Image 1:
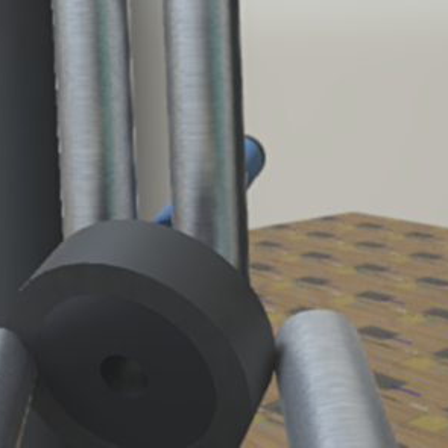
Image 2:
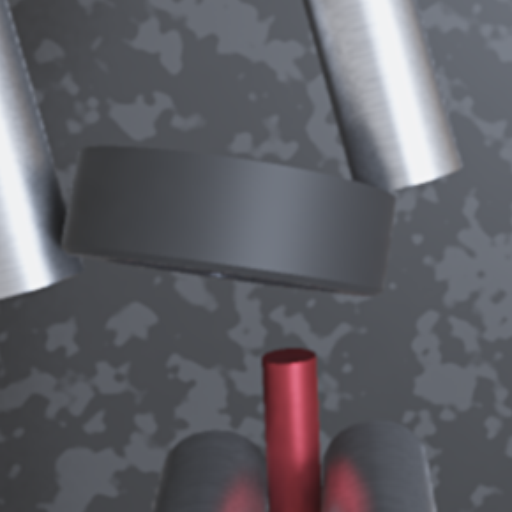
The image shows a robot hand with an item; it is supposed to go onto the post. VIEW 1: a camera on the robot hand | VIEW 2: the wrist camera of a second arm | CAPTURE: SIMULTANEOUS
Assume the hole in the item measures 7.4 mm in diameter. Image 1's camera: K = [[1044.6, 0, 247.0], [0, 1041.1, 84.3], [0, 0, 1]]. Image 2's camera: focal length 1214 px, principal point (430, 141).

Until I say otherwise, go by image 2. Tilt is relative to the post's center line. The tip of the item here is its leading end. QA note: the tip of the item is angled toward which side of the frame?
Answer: Left
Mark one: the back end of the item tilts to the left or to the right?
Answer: right
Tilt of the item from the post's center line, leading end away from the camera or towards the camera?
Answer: towards
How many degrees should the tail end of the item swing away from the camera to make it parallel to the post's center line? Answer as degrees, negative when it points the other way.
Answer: -15
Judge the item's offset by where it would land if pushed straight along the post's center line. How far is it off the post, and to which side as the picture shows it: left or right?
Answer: 7.2 mm to the left
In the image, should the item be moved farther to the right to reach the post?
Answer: Yes
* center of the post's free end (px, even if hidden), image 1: (130, 299)
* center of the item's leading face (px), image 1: (157, 324)
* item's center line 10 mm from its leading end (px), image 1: (129, 367)
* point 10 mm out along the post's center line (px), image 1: (111, 322)
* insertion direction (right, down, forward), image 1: [0.17, -0.16, 0.97]
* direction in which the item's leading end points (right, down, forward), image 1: [0.33, -0.42, 0.85]
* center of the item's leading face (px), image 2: (224, 276)
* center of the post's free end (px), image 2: (288, 356)
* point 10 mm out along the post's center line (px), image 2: (285, 275)
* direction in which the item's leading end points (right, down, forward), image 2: [-0.13, 0.98, -0.15]
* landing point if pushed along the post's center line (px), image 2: (228, 358)
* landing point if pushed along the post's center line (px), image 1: (173, 300)
